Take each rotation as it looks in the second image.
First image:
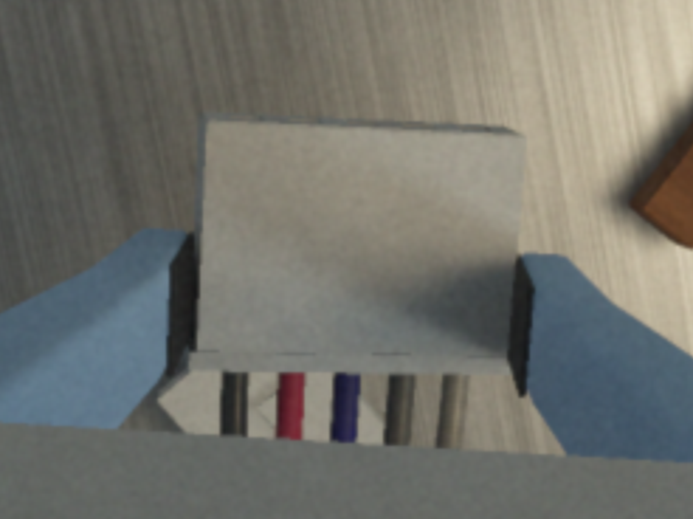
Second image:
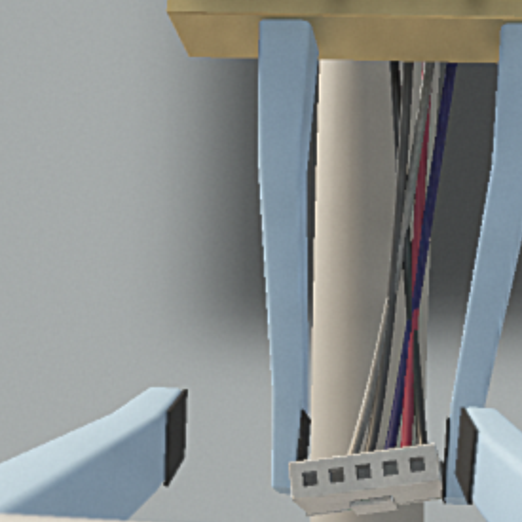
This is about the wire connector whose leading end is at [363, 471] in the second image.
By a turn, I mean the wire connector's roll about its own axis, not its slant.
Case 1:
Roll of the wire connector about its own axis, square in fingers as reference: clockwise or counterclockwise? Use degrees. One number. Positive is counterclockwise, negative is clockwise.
11
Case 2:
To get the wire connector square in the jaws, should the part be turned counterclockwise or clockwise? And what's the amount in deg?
11° clockwise
